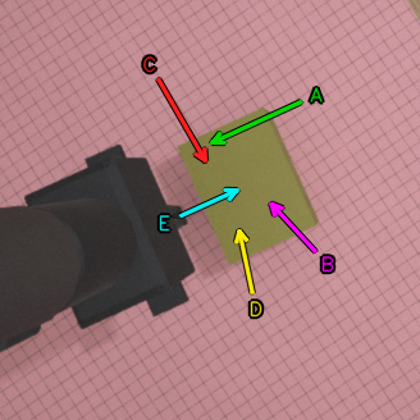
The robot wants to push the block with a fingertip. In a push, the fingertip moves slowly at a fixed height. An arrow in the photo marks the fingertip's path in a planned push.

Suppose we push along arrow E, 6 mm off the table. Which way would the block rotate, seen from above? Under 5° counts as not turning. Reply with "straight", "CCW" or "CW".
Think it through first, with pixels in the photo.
The push goes from (181, 215) to (236, 190).
In the photo, it goes mostly right.
The center of mass is at (250, 185).
The push's line passes through the center of mass.
Pushing right, through the center of mass, slides it with almost no turn.
Answer: straight
